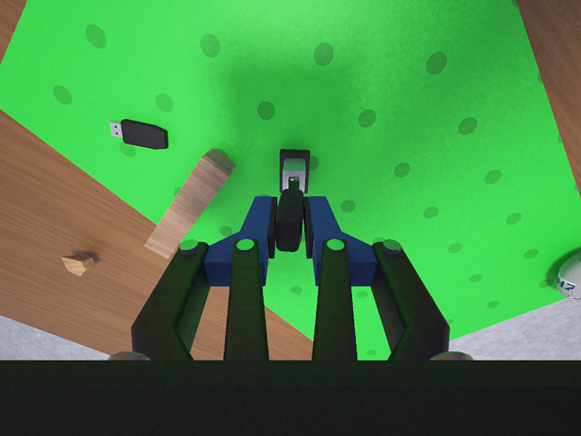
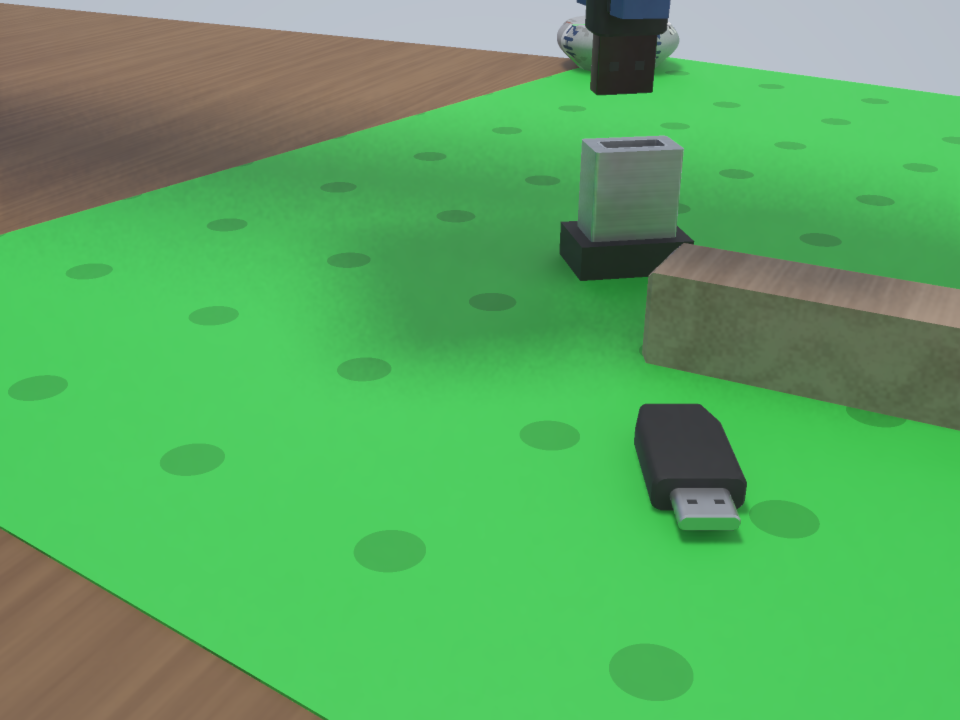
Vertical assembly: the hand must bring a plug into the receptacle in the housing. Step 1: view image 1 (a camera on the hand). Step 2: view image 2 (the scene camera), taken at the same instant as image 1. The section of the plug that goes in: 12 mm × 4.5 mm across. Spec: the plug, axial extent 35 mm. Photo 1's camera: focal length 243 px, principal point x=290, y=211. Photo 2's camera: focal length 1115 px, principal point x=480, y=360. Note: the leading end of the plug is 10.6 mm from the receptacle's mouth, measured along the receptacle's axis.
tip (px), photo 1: x=294, y=192
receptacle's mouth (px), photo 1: x=293, y=188
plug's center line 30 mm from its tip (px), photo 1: x=288, y=229
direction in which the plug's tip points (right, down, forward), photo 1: [0.08, -0.50, 0.86]
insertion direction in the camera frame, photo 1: [0.03, -0.51, 0.86]
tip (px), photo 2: x=621, y=91
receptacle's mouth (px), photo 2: x=632, y=143
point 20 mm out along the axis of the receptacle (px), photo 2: x=639, y=44
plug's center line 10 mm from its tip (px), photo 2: x=624, y=41
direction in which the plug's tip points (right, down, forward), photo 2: [-0.01, 0.88, 0.48]
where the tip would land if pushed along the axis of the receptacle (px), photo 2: x=617, y=143
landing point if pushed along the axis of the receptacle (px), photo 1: x=294, y=183
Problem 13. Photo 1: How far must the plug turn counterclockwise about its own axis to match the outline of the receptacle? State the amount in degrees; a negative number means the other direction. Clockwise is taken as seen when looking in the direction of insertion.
-1
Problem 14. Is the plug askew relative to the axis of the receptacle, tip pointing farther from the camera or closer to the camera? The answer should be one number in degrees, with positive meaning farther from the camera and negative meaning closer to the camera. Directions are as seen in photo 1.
1
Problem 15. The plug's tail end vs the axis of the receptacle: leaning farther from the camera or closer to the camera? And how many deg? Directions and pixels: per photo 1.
closer, 1°
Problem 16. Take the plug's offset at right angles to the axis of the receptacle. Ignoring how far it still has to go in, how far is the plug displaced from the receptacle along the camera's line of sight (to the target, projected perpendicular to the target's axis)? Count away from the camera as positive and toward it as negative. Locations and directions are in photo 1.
-3 mm
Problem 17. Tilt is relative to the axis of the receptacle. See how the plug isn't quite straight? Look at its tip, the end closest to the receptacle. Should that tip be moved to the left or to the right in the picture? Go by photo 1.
Left
